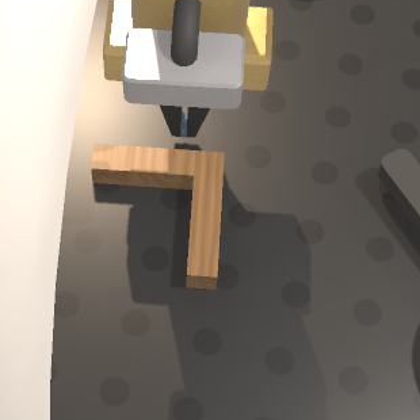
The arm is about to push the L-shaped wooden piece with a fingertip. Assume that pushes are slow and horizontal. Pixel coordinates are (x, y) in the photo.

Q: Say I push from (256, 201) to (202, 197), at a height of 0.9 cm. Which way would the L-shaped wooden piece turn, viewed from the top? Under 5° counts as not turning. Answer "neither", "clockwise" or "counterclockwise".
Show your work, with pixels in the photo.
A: In the photo, it goes mostly left.
The center of mass is at (178, 196).
The push's line passes through the center of mass.
Pushing left, through the center of mass, slides it with almost no turn.
Answer: neither
